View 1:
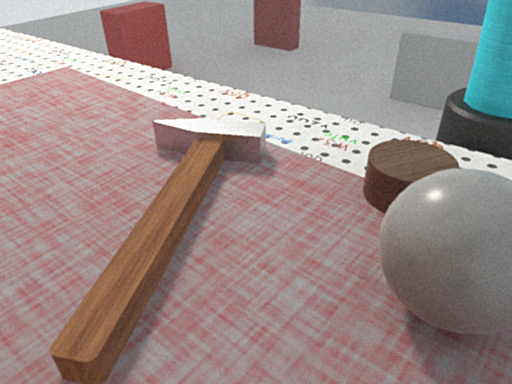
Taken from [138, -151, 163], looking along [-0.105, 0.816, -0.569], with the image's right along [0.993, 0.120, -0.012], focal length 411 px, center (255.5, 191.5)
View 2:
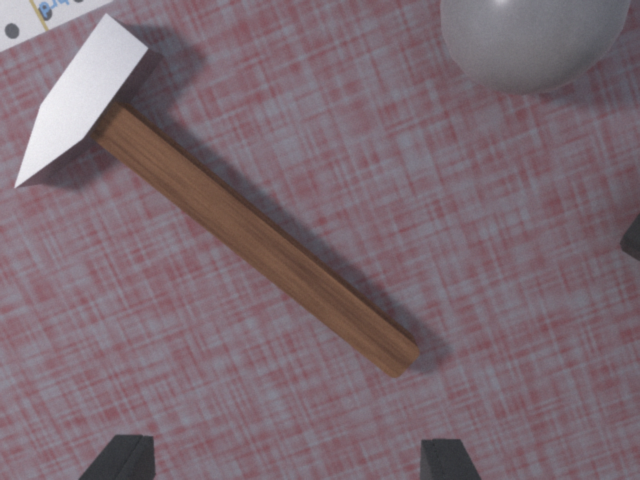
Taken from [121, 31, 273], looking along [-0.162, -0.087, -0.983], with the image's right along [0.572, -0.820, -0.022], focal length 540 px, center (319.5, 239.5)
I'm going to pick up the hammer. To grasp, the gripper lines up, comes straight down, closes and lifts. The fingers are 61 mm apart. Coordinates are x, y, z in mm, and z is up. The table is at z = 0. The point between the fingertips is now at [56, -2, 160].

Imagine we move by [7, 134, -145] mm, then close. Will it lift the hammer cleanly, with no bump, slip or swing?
Yes.

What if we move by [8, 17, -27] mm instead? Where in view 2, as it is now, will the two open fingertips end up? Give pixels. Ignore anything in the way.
[148, 345] and [370, 347]

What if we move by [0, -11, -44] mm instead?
[230, 392] and [425, 394]
